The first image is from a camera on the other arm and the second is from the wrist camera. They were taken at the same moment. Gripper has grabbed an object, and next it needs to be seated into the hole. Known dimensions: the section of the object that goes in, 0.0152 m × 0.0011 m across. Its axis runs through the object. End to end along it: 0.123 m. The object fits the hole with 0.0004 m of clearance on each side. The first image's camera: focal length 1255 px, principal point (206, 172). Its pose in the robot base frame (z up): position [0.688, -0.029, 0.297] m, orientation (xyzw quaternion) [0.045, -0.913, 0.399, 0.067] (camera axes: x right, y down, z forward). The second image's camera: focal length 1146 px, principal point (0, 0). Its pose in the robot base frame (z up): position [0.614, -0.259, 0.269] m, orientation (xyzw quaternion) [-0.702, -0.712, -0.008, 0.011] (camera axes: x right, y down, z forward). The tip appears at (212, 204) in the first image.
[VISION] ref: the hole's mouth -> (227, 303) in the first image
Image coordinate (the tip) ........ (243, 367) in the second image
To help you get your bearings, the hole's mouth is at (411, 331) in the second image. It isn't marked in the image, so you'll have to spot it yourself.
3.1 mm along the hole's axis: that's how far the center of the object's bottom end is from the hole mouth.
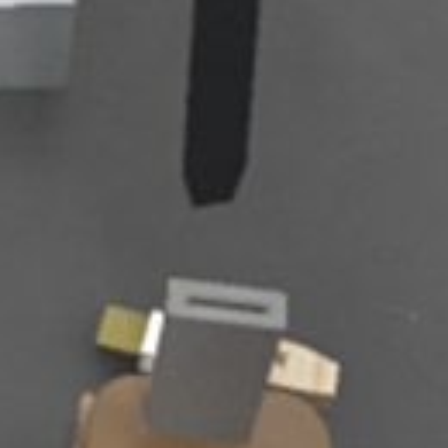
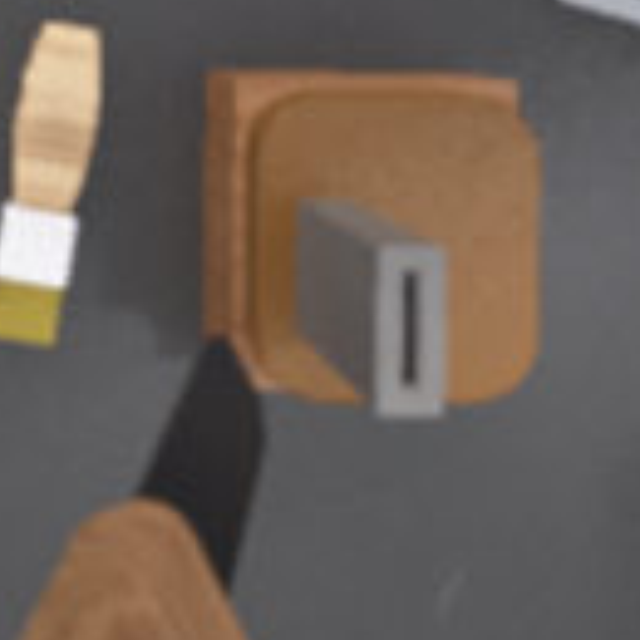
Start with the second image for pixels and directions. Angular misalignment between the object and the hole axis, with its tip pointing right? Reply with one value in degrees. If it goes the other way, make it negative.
+21
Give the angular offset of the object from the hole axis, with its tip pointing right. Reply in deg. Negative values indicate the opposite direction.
+21
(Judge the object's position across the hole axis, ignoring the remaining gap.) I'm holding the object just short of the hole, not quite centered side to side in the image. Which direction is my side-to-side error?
Leftward.
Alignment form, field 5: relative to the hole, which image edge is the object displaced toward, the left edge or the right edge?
Left edge
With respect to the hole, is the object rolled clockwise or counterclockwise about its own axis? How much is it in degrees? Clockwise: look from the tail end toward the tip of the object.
counterclockwise, 29°
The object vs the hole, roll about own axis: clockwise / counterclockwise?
counterclockwise
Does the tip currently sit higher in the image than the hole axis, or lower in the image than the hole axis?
lower
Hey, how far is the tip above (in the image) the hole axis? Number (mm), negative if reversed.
-3.8
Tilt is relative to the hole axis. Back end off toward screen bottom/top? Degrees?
Toward screen bottom, 5°
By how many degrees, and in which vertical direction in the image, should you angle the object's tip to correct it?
5° down
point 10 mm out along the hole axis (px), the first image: (235, 269)
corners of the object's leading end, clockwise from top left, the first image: (192, 207), (231, 201), (232, 201), (193, 208)
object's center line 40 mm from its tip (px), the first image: (225, 21)
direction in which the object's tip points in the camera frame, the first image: [-0.06, 0.93, 0.37]
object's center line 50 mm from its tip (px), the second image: (175, 568)
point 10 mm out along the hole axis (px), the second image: (440, 353)
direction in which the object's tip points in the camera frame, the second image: [0.33, -0.08, 0.94]
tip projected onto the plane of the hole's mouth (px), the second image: (237, 360)
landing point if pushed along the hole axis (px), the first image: (210, 214)
